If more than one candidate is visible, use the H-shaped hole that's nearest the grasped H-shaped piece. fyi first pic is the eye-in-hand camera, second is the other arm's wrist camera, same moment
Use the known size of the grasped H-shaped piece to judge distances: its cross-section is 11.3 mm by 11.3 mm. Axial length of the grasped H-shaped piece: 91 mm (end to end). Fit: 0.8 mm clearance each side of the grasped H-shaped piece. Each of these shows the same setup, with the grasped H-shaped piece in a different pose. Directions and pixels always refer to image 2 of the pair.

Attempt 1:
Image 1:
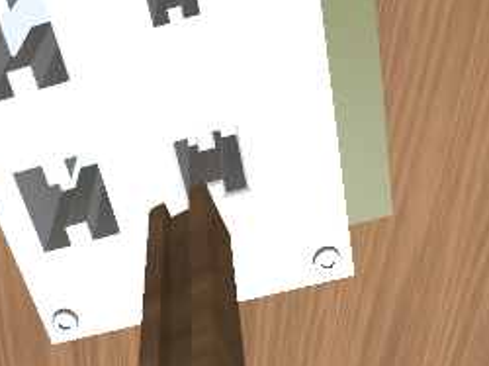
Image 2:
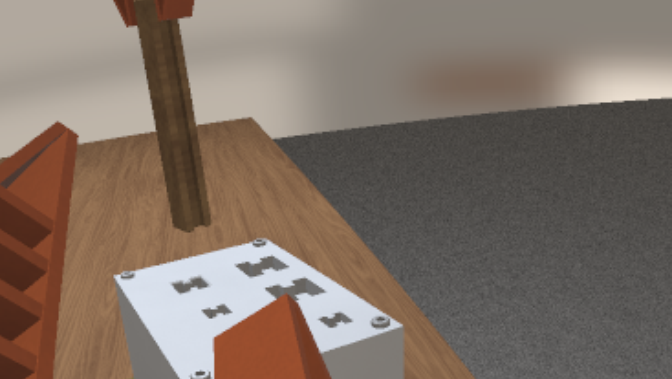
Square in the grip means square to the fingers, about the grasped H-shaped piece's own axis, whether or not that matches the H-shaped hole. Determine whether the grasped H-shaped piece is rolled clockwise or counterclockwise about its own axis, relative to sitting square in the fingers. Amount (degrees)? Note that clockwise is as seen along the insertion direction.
19° clockwise

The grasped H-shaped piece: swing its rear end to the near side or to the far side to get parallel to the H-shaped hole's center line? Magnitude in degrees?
2° to the far side

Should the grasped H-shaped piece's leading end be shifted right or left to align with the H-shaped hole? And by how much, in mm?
4.3 mm left

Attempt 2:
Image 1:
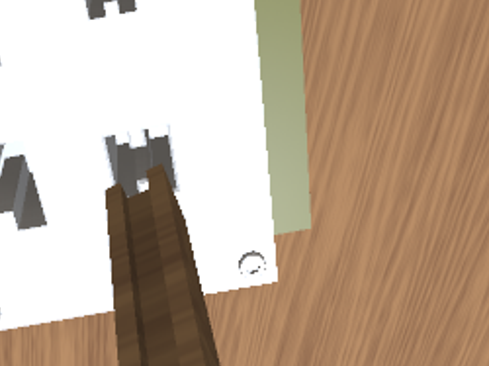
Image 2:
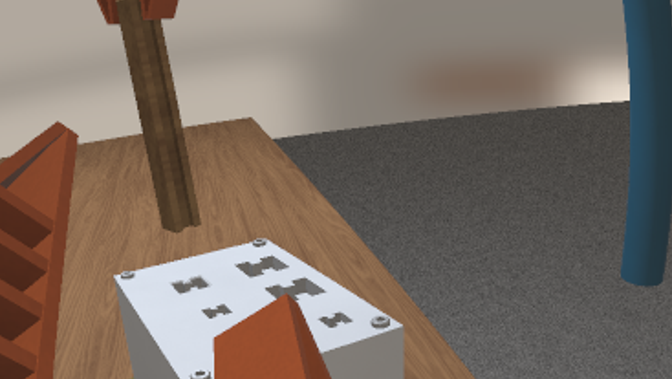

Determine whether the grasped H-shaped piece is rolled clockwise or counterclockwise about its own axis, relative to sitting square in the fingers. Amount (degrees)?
24° clockwise

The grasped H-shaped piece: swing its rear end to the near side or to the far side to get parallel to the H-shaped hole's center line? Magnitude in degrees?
1° to the near side

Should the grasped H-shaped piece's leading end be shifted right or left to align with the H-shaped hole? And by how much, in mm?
0.1 mm left

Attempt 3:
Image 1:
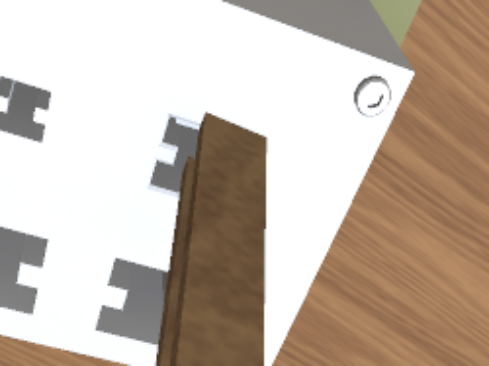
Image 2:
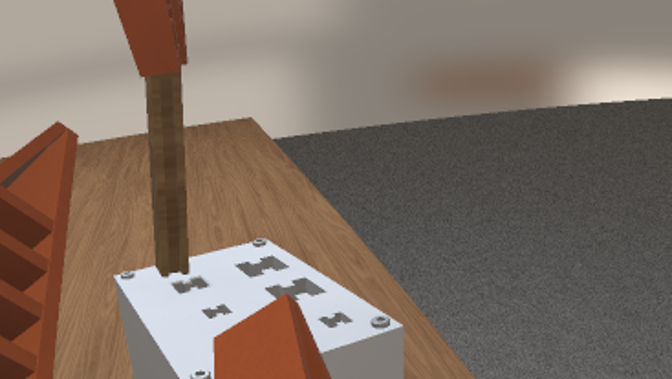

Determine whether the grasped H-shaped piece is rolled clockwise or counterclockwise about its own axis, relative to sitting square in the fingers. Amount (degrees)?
23° counterclockwise

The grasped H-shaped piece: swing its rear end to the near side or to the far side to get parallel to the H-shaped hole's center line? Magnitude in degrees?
4° to the far side

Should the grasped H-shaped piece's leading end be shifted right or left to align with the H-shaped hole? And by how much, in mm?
6.5 mm right
